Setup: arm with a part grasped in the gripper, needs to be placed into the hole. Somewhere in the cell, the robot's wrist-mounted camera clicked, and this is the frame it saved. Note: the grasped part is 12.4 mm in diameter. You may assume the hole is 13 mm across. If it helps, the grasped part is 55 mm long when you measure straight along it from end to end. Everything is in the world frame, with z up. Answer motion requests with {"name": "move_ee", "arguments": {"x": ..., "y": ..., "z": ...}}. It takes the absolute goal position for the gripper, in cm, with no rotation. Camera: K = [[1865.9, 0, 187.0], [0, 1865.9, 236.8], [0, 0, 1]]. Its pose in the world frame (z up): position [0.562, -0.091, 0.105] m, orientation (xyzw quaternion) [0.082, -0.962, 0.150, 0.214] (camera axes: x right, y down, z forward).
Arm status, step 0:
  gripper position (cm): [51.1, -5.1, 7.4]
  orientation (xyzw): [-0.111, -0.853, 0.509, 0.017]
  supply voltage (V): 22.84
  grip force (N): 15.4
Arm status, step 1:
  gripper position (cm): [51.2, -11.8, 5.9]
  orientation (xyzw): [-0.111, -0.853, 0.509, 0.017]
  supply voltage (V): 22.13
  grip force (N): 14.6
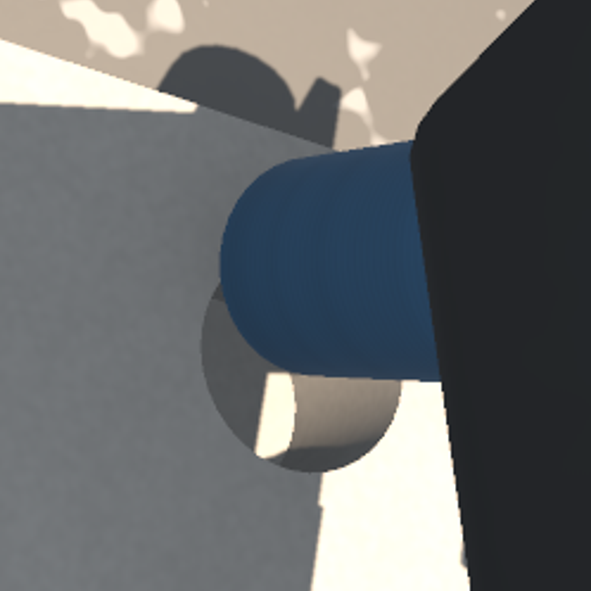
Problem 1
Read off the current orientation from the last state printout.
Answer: [-0.111, -0.853, 0.509, 0.017]
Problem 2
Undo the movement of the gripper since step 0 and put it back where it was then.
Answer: {"name": "move_ee", "arguments": {"x": 51.1, "y": -5.1, "z": 7.4}}
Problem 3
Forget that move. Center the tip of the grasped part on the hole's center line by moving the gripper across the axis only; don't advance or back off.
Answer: {"name": "move_ee", "arguments": {"x": 51.2, "y": -11.3, "z": 5.9}}
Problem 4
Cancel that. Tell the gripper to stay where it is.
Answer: {"name": "move_ee", "arguments": {"x": 51.2, "y": -11.8, "z": 5.9}}
